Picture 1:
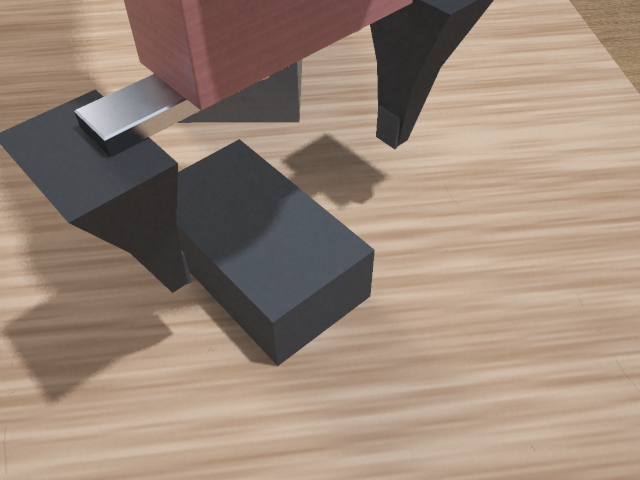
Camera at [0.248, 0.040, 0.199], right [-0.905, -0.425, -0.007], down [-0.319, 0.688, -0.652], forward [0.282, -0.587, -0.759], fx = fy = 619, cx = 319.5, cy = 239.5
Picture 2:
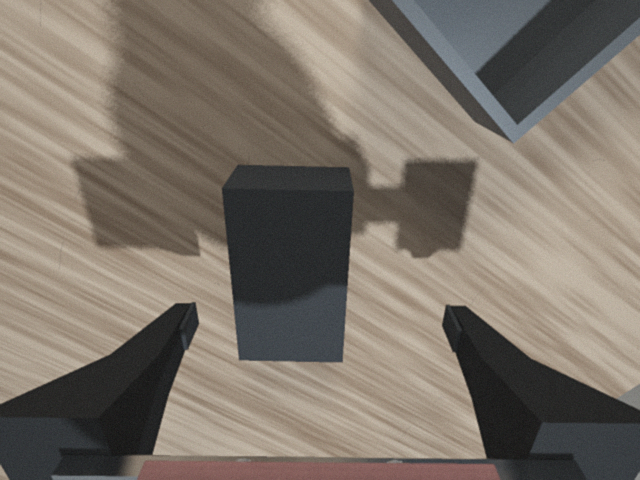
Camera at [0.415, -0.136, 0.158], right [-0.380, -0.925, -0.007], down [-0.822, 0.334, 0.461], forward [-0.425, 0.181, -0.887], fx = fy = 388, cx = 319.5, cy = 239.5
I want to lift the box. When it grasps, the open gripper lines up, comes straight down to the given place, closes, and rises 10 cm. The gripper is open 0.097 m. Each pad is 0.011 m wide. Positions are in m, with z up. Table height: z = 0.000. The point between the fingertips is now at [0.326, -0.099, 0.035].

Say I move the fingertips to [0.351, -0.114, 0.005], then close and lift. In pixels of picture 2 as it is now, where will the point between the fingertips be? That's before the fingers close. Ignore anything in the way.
[331, 214]

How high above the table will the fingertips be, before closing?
0.005 m

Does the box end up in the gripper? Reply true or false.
true
